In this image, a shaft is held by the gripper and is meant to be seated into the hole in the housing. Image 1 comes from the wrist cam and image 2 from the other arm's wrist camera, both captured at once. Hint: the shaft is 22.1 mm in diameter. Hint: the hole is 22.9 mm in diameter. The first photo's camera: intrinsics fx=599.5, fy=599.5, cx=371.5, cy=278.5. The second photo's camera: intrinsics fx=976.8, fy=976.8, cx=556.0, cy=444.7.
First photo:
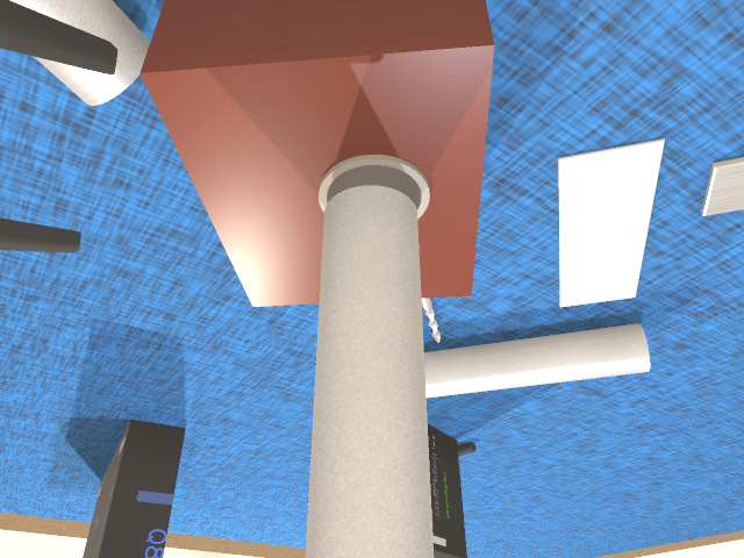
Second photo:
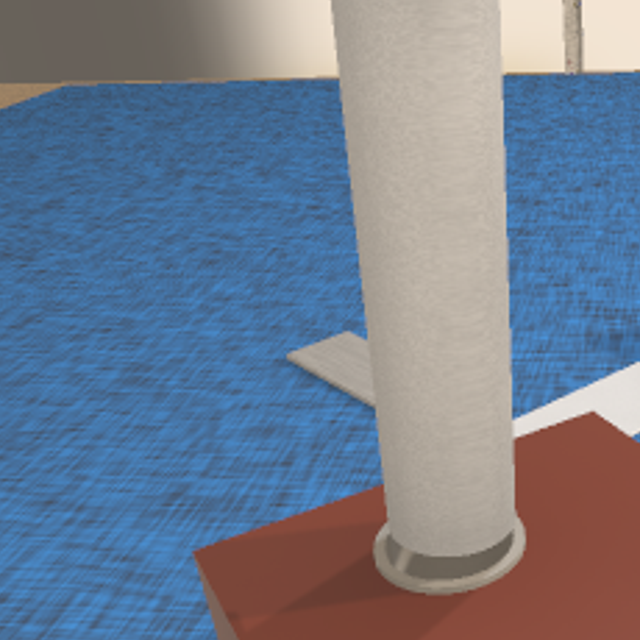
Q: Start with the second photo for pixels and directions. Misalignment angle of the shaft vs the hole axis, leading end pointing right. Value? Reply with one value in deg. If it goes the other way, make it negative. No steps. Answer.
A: -2
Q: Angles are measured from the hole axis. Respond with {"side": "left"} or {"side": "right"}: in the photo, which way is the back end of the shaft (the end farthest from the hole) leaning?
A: {"side": "right"}
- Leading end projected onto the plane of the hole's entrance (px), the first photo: [370, 201]
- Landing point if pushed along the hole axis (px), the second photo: [454, 540]
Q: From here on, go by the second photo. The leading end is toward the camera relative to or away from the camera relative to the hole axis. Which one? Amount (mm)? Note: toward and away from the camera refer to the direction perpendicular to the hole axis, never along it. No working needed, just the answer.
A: 0.6 mm toward
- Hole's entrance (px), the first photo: [374, 199]
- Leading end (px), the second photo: [452, 519]
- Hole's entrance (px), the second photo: [449, 539]
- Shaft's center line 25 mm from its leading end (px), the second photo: [443, 391]
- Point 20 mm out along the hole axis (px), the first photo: [374, 266]
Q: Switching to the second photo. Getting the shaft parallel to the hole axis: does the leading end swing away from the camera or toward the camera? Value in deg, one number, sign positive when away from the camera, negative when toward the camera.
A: 0
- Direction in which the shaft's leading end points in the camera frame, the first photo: [0.00, -0.85, 0.53]
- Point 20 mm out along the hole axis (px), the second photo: [437, 442]
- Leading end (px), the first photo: [370, 215]
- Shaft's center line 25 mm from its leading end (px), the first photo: [370, 307]
